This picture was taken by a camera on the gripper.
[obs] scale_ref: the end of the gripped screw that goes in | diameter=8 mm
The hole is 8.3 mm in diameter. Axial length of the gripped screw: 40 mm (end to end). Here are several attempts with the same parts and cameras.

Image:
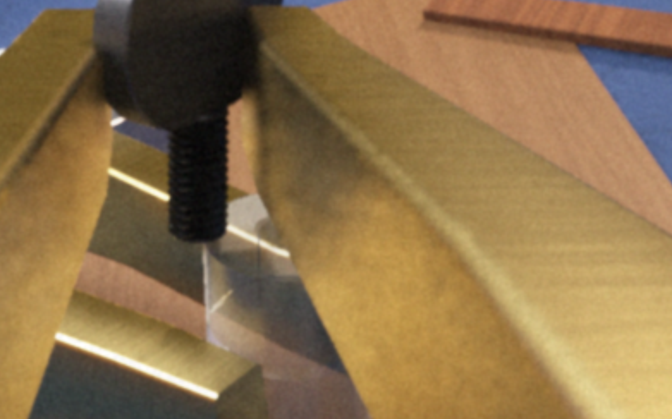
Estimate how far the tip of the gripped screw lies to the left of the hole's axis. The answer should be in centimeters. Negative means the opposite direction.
1.20
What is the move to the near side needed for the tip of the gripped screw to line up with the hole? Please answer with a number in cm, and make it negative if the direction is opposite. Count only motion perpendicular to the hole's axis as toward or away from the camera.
-0.28
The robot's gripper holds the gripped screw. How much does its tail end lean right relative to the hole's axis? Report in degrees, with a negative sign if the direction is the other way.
2.2
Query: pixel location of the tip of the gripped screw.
(198, 230)
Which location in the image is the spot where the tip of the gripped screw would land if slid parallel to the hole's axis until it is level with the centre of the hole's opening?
(198, 242)

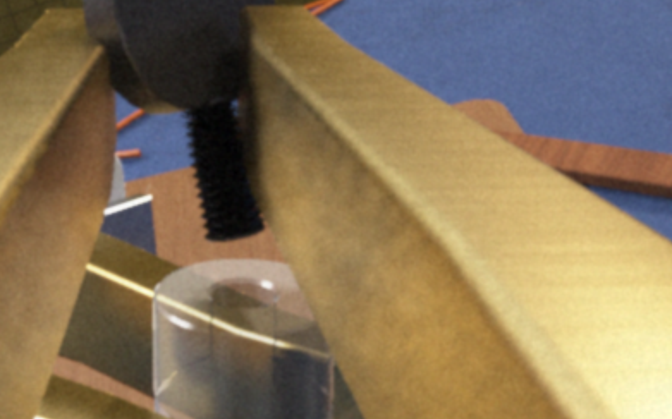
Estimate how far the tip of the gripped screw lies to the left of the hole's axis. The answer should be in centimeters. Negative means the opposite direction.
0.10
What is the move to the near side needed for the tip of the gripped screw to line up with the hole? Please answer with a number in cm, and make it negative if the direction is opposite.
-0.11
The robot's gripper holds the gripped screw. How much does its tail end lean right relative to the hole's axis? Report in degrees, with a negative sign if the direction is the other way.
-11.6
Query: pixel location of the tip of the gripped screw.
(235, 234)
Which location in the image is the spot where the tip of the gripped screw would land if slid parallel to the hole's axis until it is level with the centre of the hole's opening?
(235, 296)

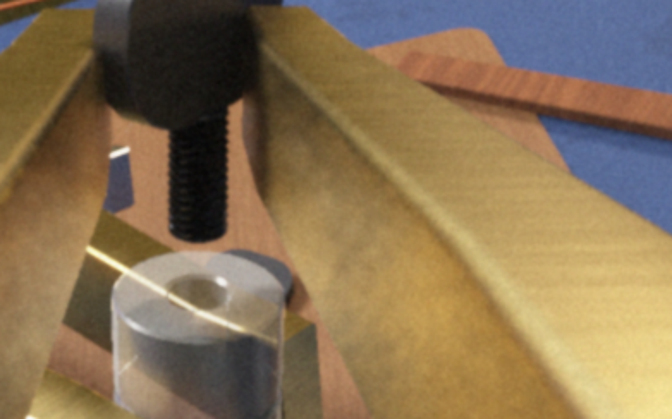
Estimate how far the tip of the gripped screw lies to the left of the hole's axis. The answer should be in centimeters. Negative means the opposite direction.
0.00
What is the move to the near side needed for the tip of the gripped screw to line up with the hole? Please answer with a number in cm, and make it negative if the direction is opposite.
0.00
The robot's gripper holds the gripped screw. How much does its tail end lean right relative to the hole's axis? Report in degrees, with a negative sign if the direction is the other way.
0.0
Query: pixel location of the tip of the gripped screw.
(198, 230)
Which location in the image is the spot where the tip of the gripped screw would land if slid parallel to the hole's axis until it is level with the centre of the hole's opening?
(197, 291)

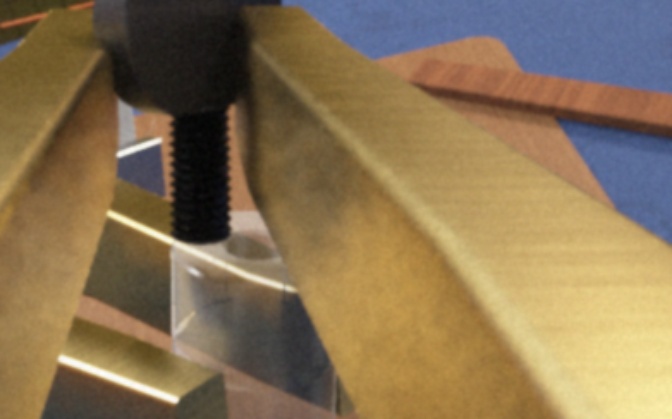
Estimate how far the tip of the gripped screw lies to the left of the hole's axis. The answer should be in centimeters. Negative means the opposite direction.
0.72
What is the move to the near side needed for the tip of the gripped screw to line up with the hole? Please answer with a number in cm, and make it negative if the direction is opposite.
-0.78
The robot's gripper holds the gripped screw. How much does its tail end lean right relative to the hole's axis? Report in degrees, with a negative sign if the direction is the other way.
-1.0
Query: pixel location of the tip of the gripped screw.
(201, 236)
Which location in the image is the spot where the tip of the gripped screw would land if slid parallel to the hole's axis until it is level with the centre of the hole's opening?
(201, 270)

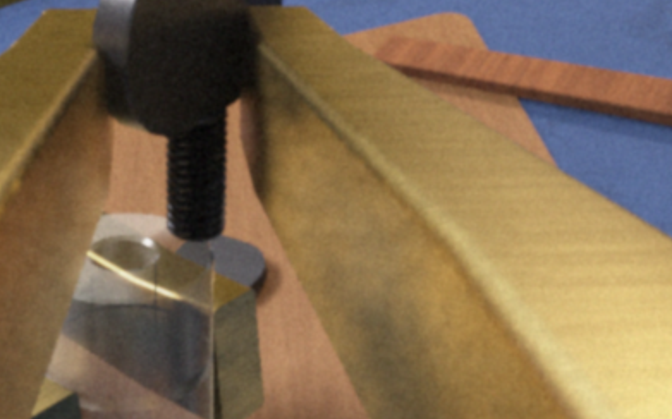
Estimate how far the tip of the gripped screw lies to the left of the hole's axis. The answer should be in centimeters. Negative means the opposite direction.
-0.95
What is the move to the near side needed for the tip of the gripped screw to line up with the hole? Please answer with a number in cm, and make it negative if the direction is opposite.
0.55
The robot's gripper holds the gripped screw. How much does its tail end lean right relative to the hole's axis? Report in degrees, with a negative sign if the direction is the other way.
0.2
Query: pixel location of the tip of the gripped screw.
(196, 227)
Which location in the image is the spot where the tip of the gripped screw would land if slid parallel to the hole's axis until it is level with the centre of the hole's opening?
(196, 231)
